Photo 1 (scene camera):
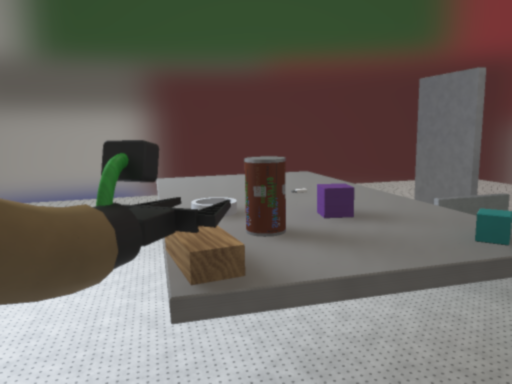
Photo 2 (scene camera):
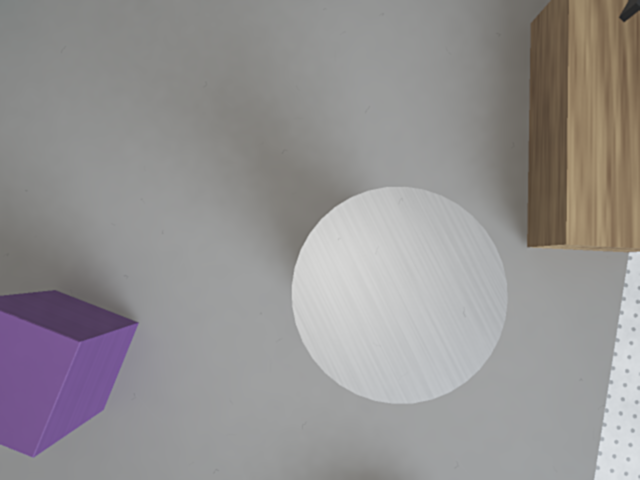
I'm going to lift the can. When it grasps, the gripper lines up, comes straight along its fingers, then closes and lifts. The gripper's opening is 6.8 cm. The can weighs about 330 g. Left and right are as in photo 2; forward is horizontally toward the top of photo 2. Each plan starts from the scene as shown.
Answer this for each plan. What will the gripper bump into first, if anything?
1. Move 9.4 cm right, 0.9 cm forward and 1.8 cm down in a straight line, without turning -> Nothing
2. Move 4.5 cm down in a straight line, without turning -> The block
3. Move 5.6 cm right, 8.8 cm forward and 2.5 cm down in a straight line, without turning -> Nothing
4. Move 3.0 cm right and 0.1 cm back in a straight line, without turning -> Nothing
